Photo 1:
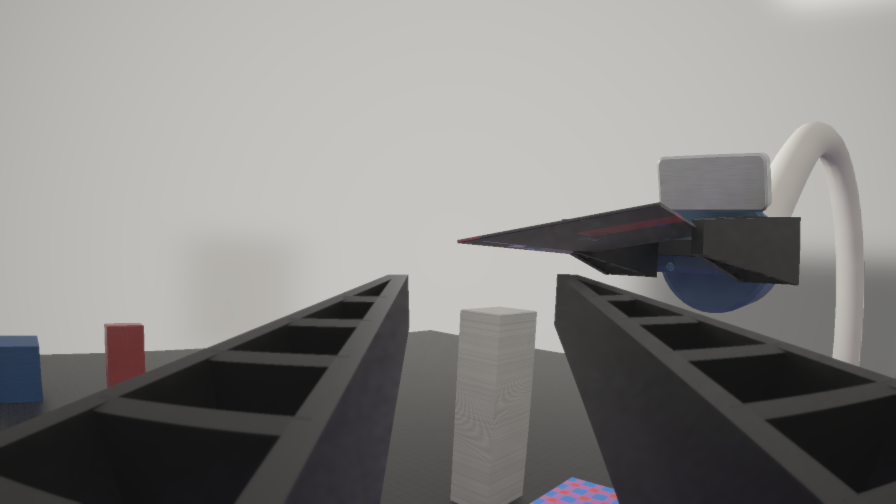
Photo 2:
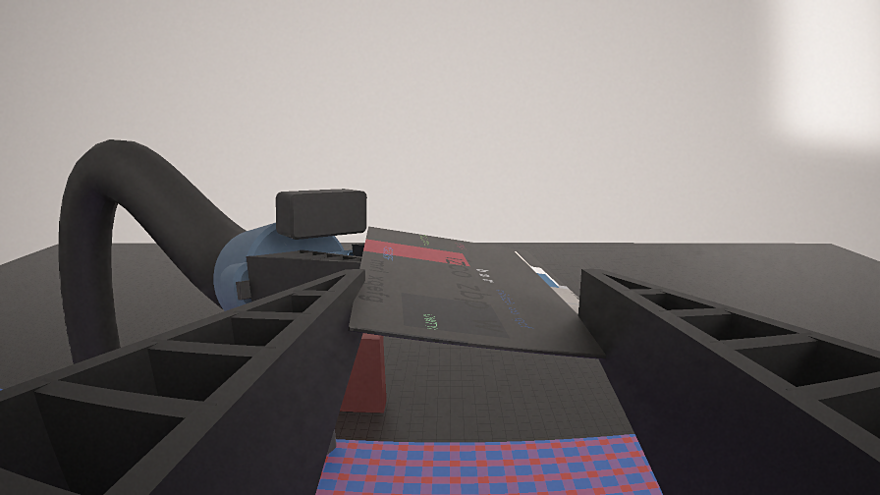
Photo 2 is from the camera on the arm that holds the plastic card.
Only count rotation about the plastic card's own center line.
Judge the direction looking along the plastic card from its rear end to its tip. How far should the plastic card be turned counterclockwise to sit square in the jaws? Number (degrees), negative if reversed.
10
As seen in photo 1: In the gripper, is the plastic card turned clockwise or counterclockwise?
counterclockwise
